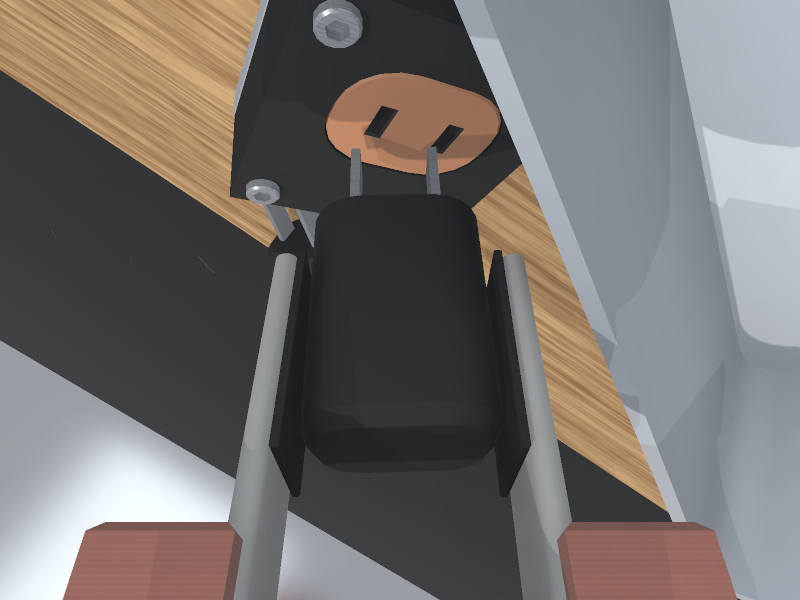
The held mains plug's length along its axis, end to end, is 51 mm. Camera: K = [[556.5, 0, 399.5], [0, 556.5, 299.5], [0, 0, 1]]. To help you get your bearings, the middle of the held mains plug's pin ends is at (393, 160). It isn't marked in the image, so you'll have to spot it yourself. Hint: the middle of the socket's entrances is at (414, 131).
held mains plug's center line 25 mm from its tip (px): (397, 277)
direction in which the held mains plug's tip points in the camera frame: [-0.03, -0.83, 0.56]
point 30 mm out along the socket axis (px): (426, 291)
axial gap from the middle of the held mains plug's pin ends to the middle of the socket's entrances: 5 mm
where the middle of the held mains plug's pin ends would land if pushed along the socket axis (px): (392, 136)
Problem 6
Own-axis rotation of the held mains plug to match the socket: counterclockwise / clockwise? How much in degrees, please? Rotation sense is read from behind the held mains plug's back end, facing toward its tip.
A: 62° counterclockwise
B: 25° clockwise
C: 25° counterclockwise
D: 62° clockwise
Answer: B
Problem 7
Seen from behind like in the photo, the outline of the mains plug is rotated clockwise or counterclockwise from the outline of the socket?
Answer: counterclockwise
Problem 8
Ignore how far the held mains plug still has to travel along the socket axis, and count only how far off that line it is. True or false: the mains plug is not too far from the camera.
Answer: False
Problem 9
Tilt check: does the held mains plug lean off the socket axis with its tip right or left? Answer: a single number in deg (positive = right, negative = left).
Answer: 1
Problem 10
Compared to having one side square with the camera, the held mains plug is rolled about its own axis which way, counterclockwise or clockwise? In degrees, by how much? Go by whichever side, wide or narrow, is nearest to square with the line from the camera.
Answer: 1° clockwise
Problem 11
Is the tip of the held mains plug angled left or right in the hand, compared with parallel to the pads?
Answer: left
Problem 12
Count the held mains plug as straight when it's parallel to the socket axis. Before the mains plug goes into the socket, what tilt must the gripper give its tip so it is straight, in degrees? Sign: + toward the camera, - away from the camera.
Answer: +13°
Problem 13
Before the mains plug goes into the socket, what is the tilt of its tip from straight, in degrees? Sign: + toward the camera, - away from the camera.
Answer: -13°
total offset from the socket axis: 4 mm
